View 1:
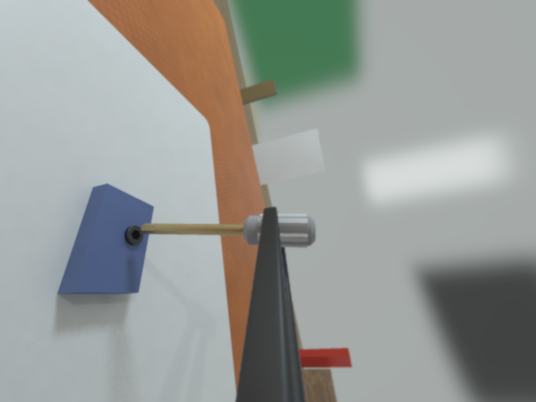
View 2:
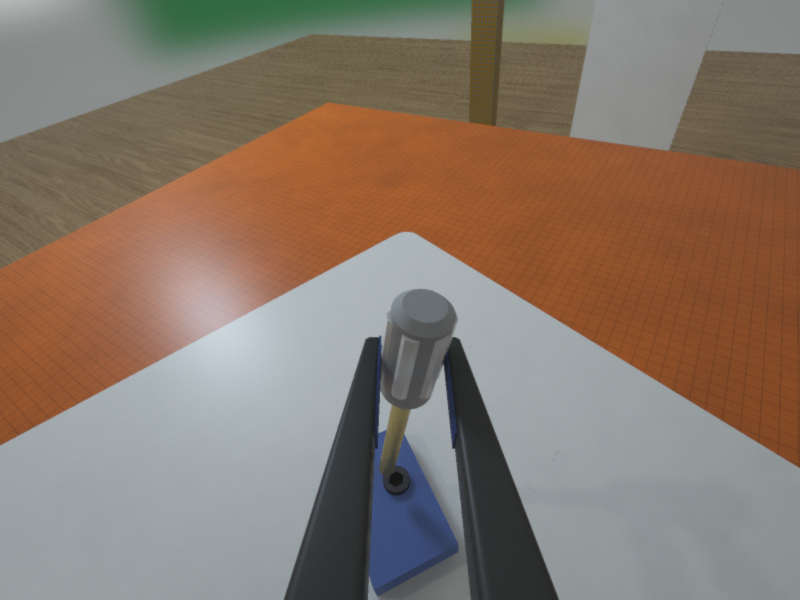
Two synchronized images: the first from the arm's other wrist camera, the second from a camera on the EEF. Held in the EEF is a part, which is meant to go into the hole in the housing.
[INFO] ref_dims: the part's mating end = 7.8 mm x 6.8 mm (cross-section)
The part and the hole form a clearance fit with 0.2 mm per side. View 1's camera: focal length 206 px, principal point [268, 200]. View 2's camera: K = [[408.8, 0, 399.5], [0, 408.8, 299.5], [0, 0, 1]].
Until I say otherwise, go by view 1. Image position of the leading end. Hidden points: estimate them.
[144, 228]
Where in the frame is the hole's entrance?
[136, 234]
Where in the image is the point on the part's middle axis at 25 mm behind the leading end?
[176, 229]
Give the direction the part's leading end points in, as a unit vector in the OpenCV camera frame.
[-0.99, 0.00, 0.11]
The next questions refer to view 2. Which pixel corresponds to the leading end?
[386, 469]
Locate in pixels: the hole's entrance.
[396, 478]
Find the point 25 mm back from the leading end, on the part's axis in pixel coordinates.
[391, 447]
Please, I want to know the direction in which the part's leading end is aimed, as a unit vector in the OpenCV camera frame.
[-0.12, 0.69, 0.71]
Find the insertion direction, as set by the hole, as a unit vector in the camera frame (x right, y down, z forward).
[0.09, 0.72, 0.68]
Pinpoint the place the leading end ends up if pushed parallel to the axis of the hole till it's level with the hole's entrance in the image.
[388, 477]
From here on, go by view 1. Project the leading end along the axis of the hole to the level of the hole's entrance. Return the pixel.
[133, 230]
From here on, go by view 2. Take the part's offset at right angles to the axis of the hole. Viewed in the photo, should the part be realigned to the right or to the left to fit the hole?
Right
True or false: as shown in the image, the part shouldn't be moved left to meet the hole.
True
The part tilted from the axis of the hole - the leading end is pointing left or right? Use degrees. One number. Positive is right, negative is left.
-11
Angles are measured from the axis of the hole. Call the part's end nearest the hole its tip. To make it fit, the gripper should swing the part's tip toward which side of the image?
Right
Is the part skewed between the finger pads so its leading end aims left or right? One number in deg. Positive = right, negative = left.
-7
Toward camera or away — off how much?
2 mm away from the camera.
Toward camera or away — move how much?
2 mm toward the camera.
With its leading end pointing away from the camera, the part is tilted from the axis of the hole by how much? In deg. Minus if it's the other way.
+5
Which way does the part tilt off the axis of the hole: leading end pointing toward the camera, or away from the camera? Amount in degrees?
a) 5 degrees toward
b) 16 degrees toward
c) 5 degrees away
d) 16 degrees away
c
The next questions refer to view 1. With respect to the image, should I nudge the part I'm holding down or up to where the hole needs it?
down
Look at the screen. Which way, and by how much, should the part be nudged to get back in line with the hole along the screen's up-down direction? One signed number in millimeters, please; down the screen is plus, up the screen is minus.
+3 mm
